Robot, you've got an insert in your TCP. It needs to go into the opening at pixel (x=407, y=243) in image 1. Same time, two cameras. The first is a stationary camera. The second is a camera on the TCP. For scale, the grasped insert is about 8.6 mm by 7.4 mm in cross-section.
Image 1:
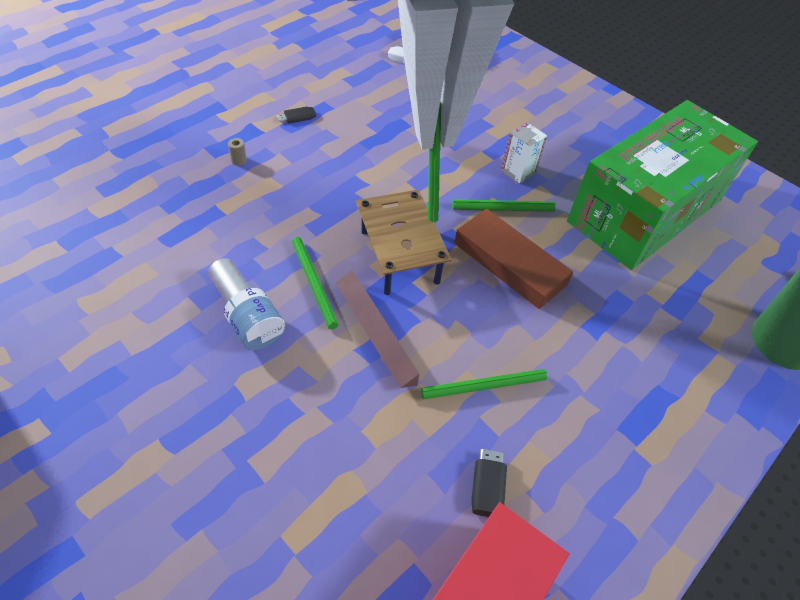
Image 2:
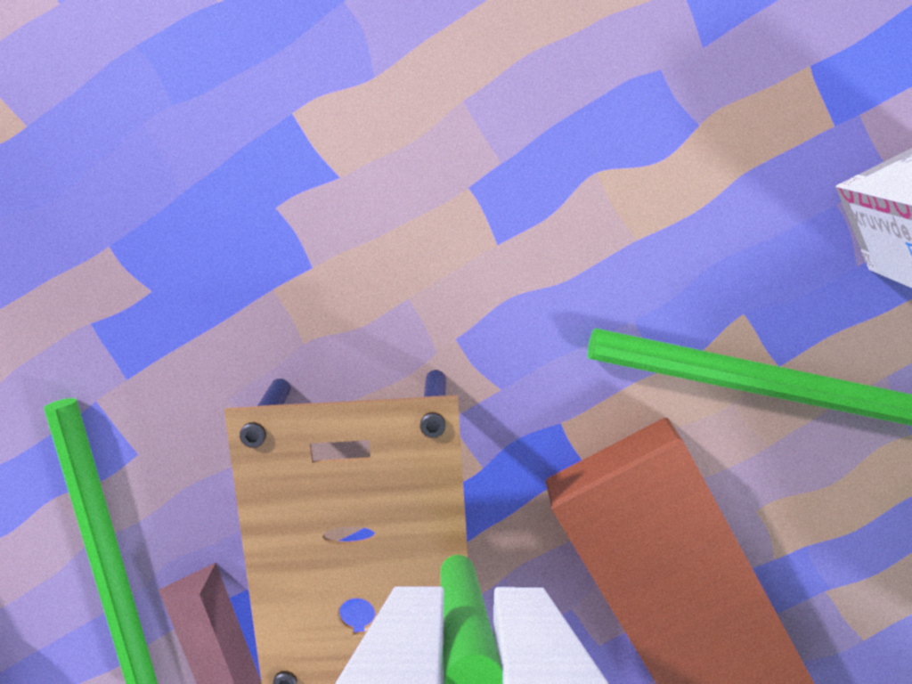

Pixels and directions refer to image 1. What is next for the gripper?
Tilt the insert's rear end 6° right and 20° to the near side, pivoting on its tip. Twist it 4° counterclockwise, as seen from its rear end. Move the insert 16.1 mm left and 20.8 mm to the near side. Then push it straight in.
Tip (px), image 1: (433, 219)
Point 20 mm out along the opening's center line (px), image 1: (409, 223)
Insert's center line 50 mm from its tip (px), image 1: (434, 150)
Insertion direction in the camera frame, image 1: [-0.06, 0.60, 0.80]
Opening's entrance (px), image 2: (356, 615)
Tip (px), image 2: (457, 572)
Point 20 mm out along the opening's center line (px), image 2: (346, 672)
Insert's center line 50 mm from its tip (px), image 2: (465, 626)
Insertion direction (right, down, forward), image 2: [0.00, -0.27, 0.96]
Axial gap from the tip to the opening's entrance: 5.5 mm
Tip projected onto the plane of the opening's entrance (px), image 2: (457, 559)
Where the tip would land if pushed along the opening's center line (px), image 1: (432, 225)
